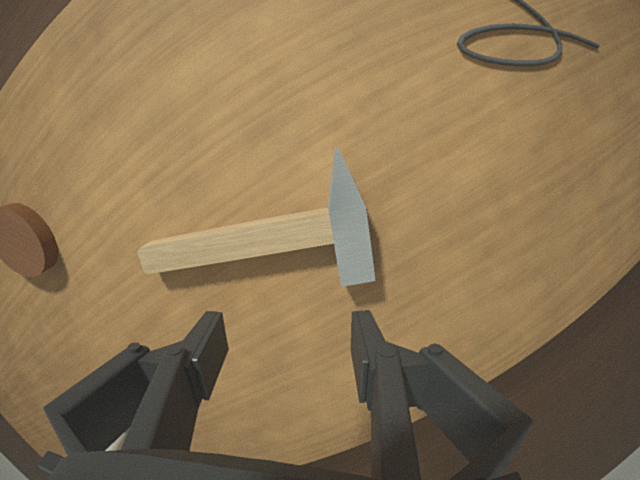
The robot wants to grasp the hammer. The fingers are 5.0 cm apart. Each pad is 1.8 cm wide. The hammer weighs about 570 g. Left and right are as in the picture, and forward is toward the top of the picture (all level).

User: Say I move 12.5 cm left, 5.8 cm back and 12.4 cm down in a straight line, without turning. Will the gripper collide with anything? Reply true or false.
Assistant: false
